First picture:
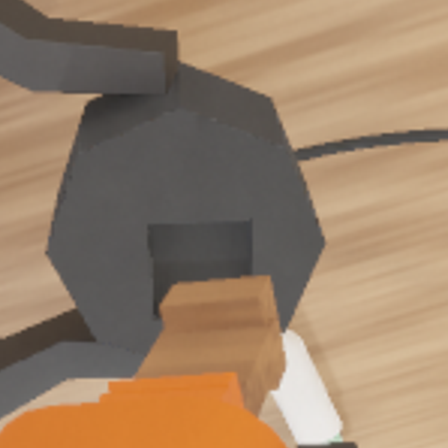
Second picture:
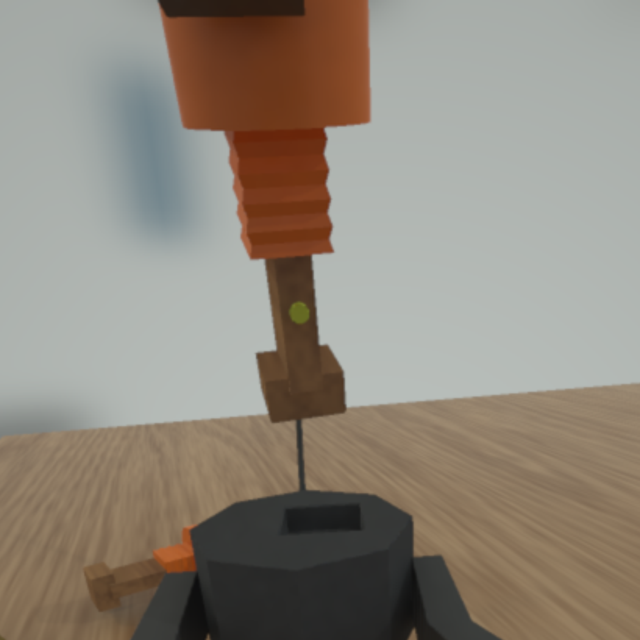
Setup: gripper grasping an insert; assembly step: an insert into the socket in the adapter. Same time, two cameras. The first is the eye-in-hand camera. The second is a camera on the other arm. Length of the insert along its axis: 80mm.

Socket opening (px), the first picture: [201, 271]
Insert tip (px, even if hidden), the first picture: [232, 322]
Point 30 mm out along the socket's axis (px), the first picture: [206, 342]
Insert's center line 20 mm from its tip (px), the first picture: [205, 377]
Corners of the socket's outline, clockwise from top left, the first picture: [147, 225], [249, 222], [251, 314], [154, 318]
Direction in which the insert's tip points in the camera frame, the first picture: [0.19, -0.55, 0.81]
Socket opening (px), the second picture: [322, 517]
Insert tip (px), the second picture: [302, 403]
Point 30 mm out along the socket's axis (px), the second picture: [312, 397]
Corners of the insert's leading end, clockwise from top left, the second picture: [263, 393], [329, 384], [344, 413], [272, 423]
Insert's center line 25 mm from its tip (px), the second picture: [290, 293]
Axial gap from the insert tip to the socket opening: 28.0 mm
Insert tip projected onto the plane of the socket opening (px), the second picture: [312, 512]
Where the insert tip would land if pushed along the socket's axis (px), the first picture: [224, 258]
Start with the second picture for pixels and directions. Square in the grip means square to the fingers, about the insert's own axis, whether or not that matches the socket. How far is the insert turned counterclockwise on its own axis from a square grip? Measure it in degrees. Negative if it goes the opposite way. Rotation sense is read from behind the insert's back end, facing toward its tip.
11
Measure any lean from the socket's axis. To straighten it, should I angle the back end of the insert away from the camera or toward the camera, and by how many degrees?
Away from the camera, 16 degrees
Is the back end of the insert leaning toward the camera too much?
Yes
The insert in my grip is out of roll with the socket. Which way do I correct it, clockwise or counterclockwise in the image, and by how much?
Clockwise, by 11°.
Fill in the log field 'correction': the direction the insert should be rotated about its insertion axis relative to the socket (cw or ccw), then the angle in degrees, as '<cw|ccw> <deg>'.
cw 11
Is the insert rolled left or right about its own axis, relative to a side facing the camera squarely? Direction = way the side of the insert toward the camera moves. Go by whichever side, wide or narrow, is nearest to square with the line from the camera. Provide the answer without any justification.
Right
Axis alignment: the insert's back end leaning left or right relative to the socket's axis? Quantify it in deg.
Left, 1°
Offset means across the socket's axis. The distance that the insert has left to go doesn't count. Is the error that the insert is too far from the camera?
Yes
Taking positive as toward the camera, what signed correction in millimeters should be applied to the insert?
+4.9 mm
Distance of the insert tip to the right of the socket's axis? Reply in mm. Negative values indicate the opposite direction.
-2.4
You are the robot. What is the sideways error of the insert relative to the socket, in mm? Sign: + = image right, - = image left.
-2.4 mm
